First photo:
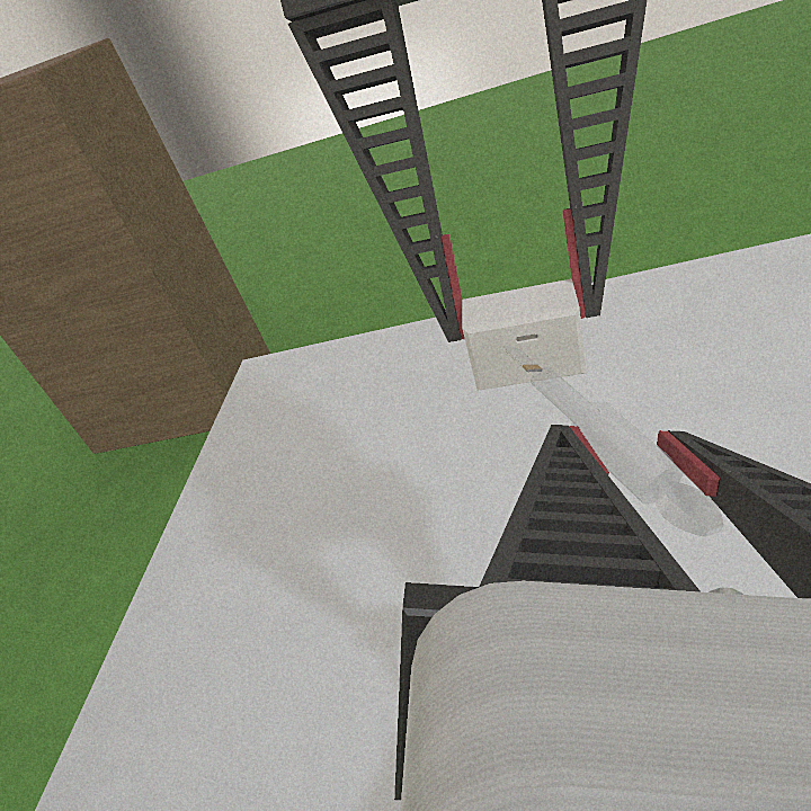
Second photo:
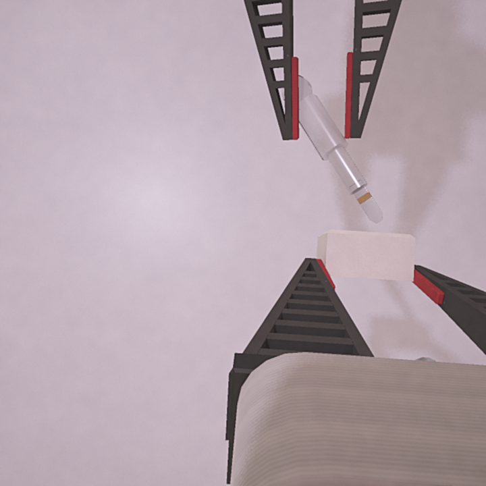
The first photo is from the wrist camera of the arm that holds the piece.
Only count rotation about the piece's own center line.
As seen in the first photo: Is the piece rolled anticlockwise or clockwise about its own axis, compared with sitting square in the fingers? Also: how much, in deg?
Clockwise, 19°
